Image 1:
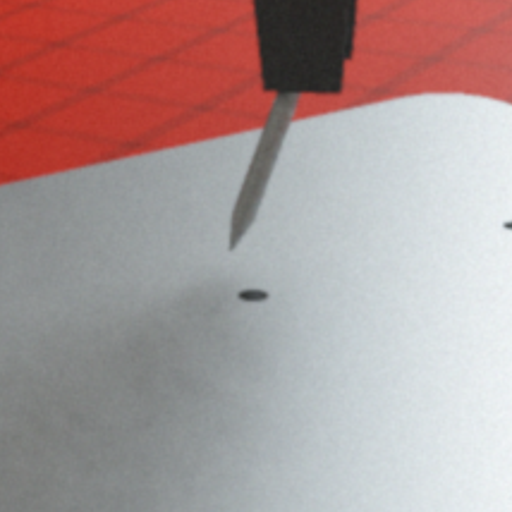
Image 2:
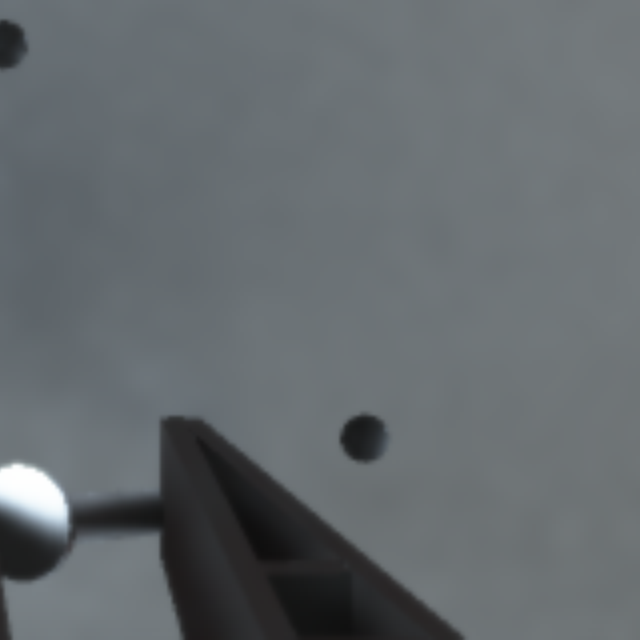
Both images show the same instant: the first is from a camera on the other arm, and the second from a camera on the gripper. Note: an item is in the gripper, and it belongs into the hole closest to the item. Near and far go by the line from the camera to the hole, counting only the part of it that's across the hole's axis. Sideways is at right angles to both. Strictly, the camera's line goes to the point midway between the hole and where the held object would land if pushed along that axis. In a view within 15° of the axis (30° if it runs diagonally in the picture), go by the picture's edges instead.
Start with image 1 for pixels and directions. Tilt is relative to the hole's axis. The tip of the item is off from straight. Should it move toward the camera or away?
away
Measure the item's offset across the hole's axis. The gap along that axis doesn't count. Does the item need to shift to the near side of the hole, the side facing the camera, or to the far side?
near
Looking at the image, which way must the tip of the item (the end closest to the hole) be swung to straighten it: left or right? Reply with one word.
right
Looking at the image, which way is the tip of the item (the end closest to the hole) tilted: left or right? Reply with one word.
left
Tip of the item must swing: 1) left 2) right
2
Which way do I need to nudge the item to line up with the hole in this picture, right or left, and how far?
Right, 3 mm
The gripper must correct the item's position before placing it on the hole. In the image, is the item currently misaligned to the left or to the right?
To the left
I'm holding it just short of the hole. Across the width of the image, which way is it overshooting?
To the left.
